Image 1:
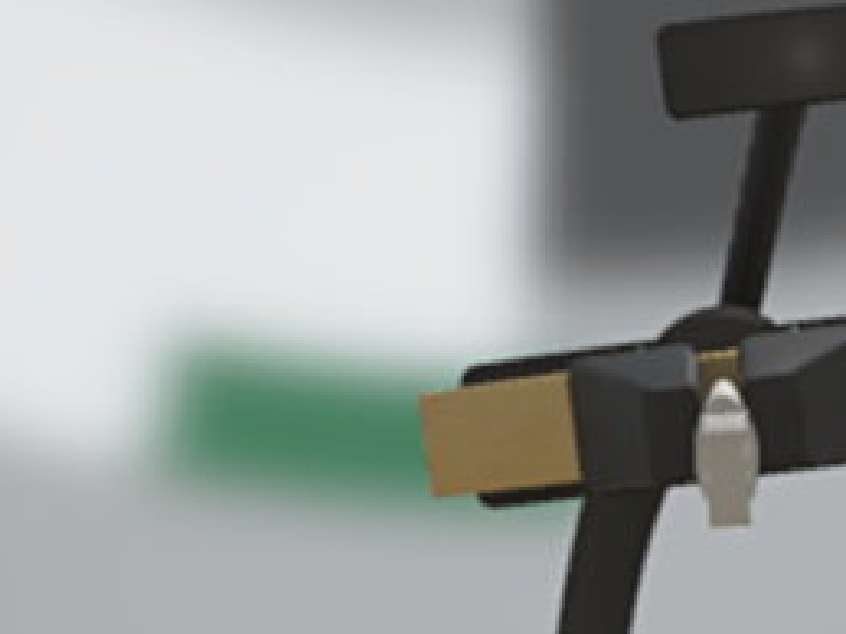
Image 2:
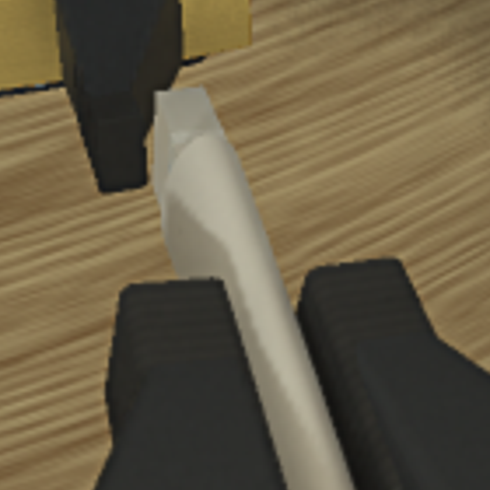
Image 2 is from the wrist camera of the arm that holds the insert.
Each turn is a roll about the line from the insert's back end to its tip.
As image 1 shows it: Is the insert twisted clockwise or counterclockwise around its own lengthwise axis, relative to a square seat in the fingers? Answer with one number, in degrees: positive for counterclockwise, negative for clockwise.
-4
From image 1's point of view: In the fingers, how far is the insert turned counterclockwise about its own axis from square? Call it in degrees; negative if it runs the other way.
-4
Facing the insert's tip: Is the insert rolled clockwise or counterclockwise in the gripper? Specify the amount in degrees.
clockwise, 4 degrees
